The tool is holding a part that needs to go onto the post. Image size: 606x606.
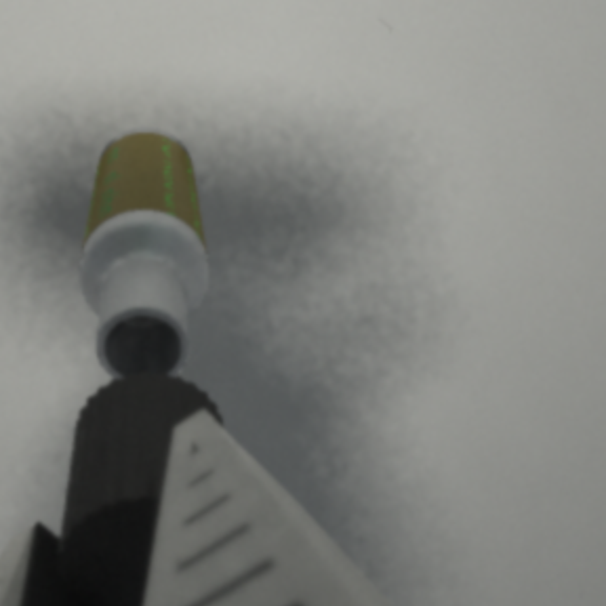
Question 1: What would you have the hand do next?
Shift the part 1.1 mm left and 0.6 mm closer to the camera. Then push it straight on.
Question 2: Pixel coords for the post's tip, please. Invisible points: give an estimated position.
(142,348)
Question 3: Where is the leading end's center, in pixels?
(149,433)
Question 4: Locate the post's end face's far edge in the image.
(142,387)
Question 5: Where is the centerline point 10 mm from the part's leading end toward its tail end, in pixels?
(149,493)
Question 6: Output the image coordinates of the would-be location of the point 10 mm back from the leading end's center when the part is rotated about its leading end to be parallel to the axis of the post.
(149,493)
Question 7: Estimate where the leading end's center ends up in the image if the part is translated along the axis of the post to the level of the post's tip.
(149,352)
